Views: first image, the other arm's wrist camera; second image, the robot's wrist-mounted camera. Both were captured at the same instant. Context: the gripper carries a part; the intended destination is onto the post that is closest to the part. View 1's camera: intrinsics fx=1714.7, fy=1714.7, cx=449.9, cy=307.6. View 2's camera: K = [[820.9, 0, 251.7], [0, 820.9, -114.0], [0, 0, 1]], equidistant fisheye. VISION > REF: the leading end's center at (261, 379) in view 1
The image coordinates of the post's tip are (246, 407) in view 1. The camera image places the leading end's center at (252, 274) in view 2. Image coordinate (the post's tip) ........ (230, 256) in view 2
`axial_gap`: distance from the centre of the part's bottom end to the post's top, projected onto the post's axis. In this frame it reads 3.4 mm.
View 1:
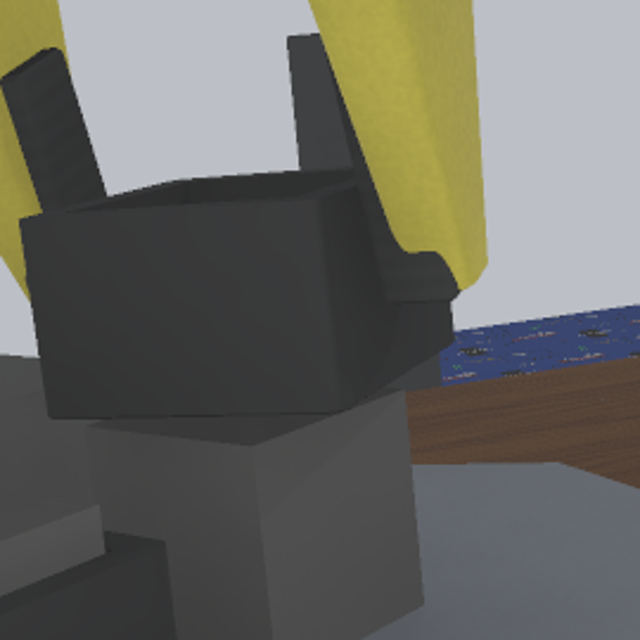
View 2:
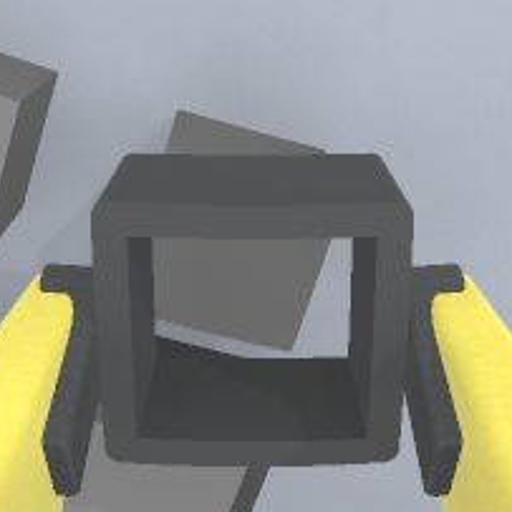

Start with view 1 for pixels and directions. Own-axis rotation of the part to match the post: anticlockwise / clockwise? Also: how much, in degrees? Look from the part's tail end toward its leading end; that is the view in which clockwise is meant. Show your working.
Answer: Across its leading end, its midline runs from (126, 383) to (405, 374)
Matched to the post, that would run from (152, 373) to (382, 385)
So it's rolled about 16° anticlockwise
Answer: 16° clockwise

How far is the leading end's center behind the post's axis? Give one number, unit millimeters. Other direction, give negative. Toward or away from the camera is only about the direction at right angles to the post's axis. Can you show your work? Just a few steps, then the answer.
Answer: View 1: leading end at (261, 379), post at (246, 407)
View 2: leading end at (252, 274), post at (230, 256)
Let g be the gap along the axis, d the offset away from view 1's camera, and s the offset to the right in view 1
s ≈ 1.9 mm
In view 1 it looks 2.8 mm out along the axis: 0.97 g + 0.22 d = 2.8
In view 2 it looks 2.4 mm out along the axis: 0.38 g - 0.81 d - 0.44 s = 2.4
Solving: g = 3.4 mm, d = -2.4 mm
Answer: -2.4

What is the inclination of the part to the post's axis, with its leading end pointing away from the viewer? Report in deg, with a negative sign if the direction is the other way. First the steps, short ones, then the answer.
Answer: If it were straight, the part would be seen about 78° from end-on
It's seen about 79° from end-on
Its tail end leans 79 - 78 = 1° away from the viewer, so its leading end points toward the viewer
Answer: -1

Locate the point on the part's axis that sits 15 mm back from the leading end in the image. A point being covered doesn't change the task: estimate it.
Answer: (243, 237)

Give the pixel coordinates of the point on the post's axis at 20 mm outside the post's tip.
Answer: (225, 221)

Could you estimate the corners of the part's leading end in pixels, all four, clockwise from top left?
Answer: (41, 421), (198, 350), (459, 341), (341, 414)

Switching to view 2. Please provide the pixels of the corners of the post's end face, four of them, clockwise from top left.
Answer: (165, 148), (345, 196), (291, 352), (118, 308)

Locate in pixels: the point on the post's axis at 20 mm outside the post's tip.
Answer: (230, 323)

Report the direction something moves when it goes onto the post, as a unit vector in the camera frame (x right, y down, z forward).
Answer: [-0.02, 0.06, 1.00]

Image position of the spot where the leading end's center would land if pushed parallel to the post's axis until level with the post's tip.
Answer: (251, 264)

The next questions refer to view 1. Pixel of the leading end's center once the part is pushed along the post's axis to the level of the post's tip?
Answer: (264, 410)

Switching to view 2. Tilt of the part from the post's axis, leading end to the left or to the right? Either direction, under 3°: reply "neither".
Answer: neither

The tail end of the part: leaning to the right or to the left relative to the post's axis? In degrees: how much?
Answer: 1° left
